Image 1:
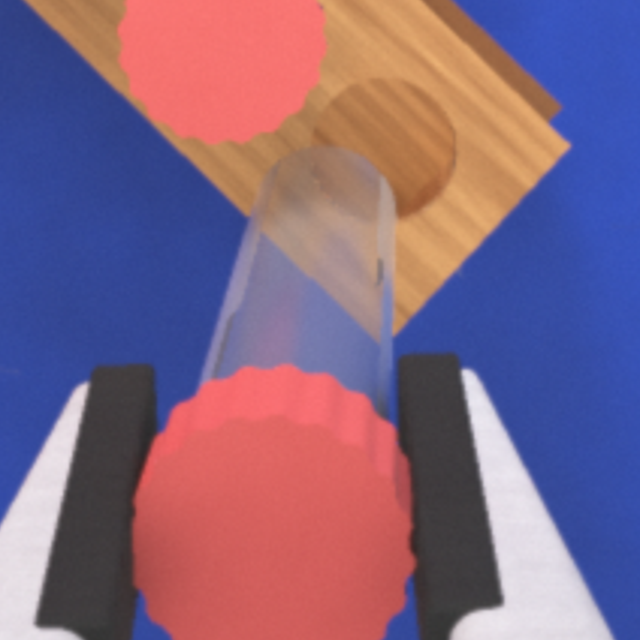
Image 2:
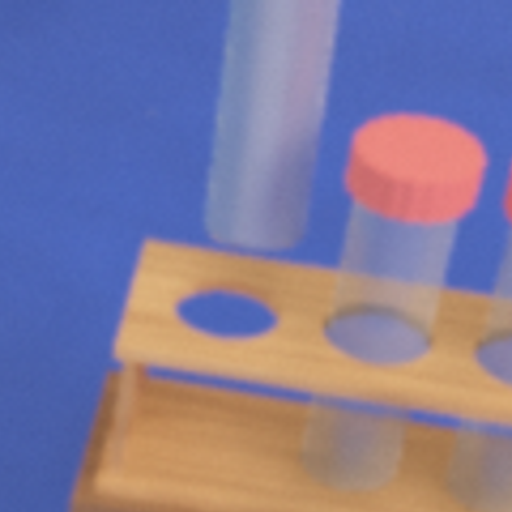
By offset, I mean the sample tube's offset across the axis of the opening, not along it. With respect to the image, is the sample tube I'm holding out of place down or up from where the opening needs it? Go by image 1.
down

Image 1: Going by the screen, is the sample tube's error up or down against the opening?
The error is down on the screen.

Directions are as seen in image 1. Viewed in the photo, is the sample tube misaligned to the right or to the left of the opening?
Left

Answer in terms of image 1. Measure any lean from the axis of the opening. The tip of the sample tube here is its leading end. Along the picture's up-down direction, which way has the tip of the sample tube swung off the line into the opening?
Upward

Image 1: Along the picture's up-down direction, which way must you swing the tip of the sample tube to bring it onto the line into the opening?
Downward

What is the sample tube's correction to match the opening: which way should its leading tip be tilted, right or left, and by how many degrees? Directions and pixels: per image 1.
Left, 5.3 degrees

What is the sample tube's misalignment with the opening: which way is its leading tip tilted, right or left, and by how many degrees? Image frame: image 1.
Right, 5.3 degrees

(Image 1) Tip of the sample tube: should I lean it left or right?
Left.
